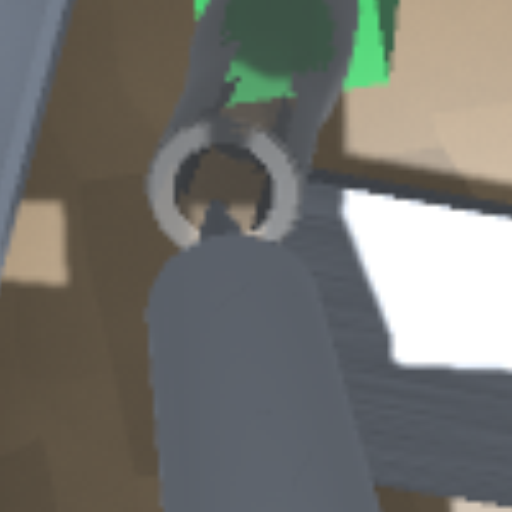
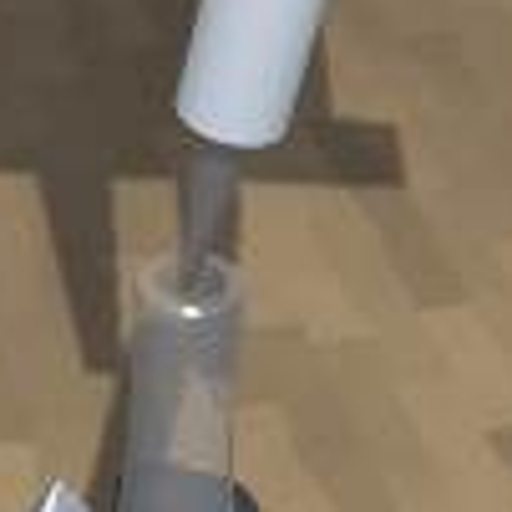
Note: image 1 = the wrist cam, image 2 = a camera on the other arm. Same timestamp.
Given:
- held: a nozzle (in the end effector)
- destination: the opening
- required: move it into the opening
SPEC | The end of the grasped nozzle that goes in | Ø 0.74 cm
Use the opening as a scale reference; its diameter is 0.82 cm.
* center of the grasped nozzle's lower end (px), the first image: [216, 209]
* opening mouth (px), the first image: [223, 191]
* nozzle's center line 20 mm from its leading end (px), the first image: [233, 311]
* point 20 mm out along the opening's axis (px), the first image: [192, 282]
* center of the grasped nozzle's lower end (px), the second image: [188, 266]
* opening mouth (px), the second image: [190, 279]
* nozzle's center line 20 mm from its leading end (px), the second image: [230, 115]
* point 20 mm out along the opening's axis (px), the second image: [199, 125]
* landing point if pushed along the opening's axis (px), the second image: [187, 283]
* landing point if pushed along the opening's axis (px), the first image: [219, 199]
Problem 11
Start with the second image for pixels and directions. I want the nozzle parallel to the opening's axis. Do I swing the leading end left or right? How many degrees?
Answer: right, 10°
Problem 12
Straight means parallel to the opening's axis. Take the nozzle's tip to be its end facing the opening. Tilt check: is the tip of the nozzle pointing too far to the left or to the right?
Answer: left
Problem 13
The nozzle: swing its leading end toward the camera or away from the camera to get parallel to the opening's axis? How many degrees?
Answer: toward, 1°
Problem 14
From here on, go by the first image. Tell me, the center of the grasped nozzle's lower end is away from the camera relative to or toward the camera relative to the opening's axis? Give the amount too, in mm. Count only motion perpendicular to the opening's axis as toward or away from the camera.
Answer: away, 0.8 mm
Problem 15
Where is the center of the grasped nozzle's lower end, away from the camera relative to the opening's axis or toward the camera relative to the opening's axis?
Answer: away
